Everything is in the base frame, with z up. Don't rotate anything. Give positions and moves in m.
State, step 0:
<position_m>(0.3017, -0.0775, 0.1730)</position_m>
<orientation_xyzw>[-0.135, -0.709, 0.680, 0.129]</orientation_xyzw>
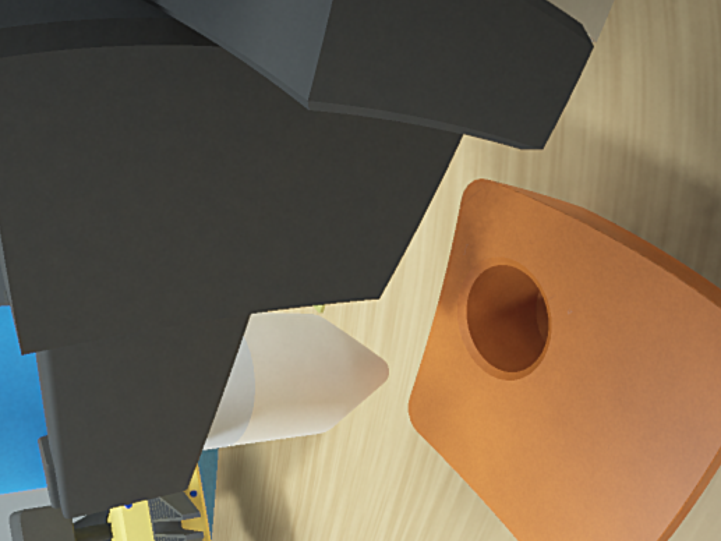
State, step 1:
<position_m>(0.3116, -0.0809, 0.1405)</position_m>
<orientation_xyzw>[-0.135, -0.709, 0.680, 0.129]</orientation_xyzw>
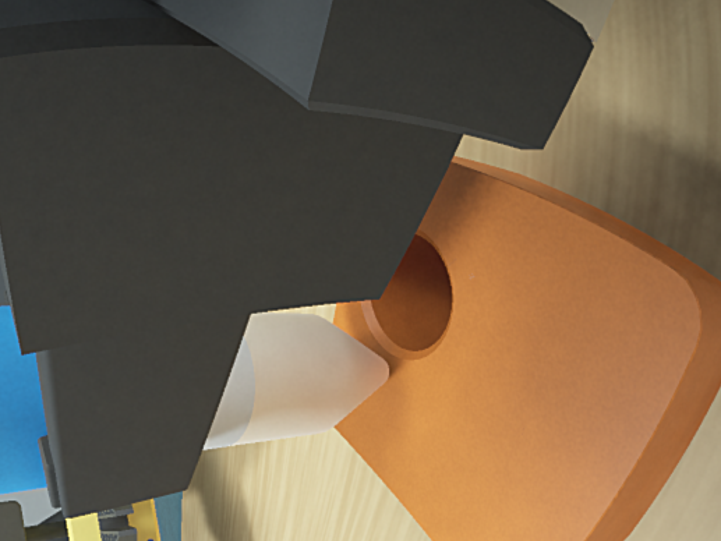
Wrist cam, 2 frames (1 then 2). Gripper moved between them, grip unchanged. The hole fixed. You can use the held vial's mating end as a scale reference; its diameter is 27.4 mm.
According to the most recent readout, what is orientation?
[-0.135, -0.709, 0.680, 0.129]
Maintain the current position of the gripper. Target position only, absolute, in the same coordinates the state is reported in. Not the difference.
(0.3116, -0.0809, 0.1405)
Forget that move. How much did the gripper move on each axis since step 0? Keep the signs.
(0.0099, -0.0034, -0.0325)
